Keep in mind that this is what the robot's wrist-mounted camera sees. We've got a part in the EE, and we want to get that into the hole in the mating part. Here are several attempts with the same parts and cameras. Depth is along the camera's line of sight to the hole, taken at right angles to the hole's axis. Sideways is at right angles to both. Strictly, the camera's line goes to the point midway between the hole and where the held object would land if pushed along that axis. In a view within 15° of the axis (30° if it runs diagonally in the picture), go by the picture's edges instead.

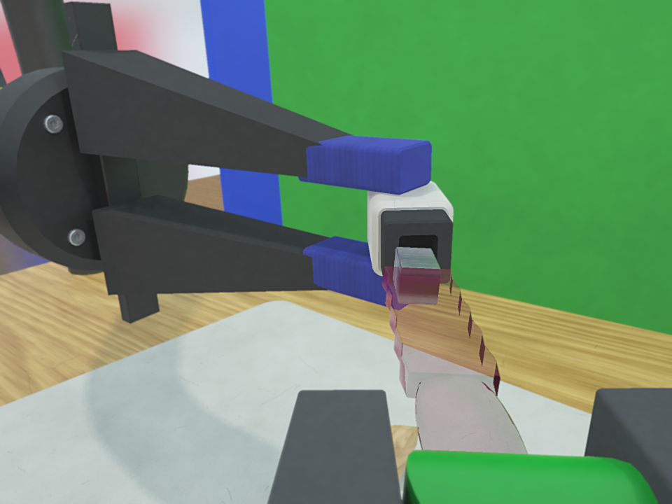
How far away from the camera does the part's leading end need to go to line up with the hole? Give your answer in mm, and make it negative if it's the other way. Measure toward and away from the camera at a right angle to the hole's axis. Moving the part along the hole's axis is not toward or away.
1
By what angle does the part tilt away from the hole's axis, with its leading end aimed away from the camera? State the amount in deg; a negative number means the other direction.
0
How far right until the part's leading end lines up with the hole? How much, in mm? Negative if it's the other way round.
2
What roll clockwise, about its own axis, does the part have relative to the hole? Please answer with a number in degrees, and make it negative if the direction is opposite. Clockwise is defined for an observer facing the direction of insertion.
4
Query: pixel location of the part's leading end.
(412,264)
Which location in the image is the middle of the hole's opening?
(418,253)

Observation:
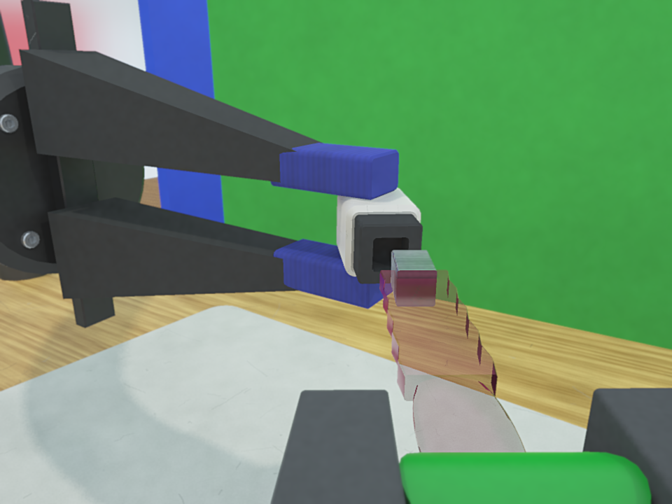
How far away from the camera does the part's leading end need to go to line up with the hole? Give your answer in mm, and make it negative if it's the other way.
1
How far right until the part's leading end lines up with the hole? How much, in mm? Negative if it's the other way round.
-2
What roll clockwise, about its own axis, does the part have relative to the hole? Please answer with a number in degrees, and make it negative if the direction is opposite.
-1
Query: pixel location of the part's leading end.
(408,266)
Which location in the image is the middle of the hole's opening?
(390,254)

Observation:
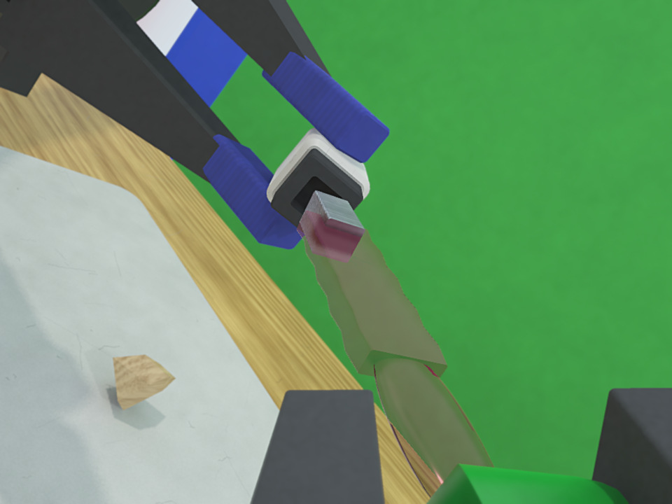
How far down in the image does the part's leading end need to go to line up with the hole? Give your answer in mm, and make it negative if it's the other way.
1
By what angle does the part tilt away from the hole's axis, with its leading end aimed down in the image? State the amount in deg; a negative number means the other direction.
-12
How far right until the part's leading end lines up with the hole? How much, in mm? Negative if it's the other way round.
-1
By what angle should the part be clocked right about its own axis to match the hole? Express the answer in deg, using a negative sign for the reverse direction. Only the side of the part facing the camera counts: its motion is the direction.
15
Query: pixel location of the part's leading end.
(323,211)
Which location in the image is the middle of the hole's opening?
(316,201)

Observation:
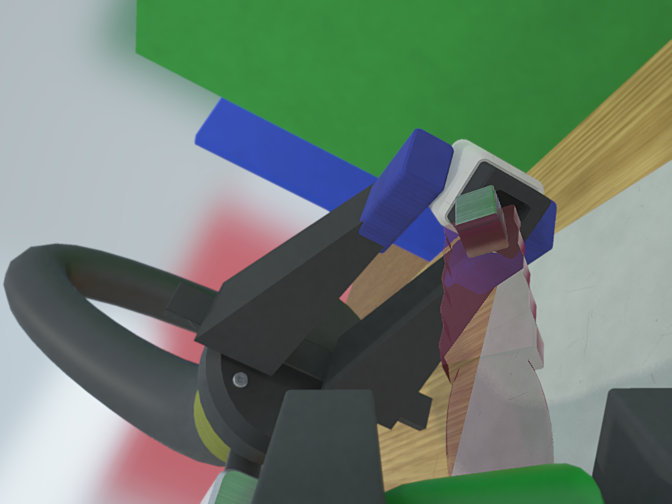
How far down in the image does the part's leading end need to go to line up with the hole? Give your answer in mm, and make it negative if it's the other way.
3
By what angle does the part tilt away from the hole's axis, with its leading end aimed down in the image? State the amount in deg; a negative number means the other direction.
-14
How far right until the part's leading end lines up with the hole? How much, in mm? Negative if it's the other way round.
5
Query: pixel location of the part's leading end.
(479,206)
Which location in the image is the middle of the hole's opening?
(503,215)

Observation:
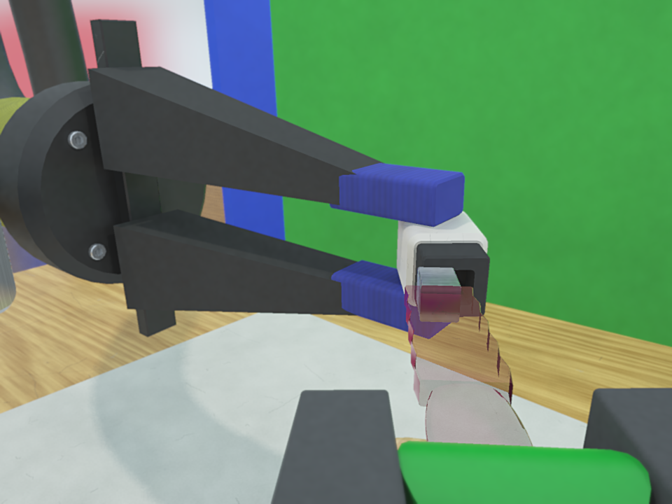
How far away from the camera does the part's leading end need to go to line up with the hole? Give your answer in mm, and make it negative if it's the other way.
4
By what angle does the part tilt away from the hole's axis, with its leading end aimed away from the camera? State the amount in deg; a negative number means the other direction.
5
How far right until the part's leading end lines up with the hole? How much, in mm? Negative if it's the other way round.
3
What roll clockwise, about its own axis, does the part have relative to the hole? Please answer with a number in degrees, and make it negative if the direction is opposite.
0
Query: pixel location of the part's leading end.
(434,283)
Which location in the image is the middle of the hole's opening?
(454,287)

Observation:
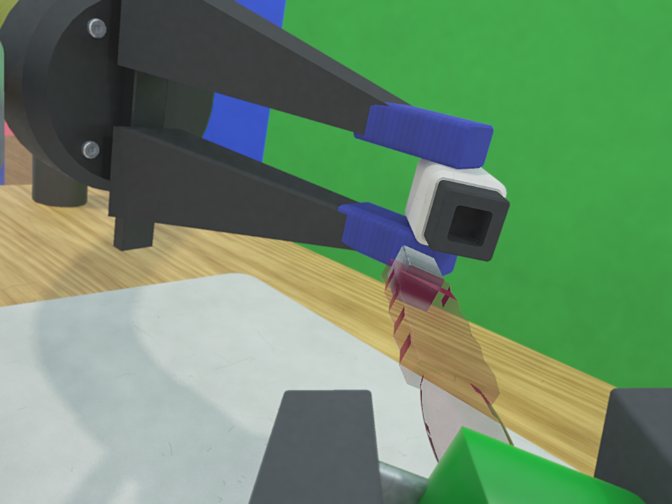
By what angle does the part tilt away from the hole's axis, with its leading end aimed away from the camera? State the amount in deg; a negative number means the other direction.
0
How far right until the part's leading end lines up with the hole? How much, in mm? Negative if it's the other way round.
12
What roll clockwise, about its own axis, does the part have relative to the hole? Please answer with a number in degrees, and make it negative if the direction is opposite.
12
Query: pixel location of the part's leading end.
(410,266)
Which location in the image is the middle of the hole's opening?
(469,226)

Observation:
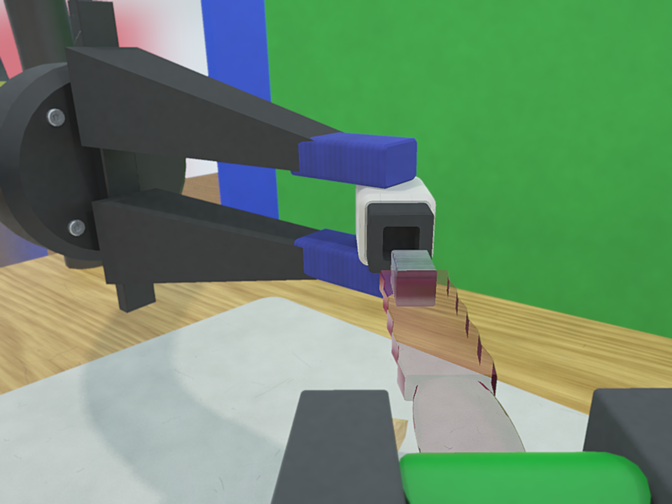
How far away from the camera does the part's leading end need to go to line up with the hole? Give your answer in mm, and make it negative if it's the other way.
0
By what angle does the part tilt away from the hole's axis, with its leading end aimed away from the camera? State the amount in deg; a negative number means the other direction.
0
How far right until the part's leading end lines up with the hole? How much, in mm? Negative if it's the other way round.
0
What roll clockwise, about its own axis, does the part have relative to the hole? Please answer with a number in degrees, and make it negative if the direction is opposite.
0
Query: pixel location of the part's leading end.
(408,266)
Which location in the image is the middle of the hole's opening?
(401,243)

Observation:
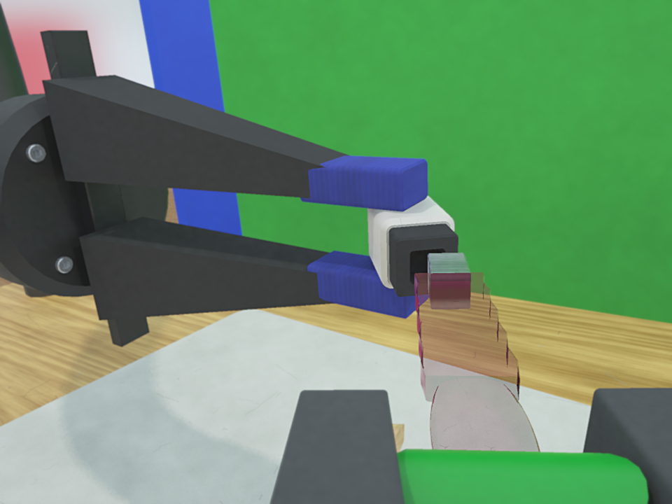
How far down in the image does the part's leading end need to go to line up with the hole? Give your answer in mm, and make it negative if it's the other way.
4
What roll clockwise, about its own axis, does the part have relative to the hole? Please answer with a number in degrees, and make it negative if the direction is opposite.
0
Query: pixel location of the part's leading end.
(445,269)
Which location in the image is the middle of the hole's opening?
(427,266)
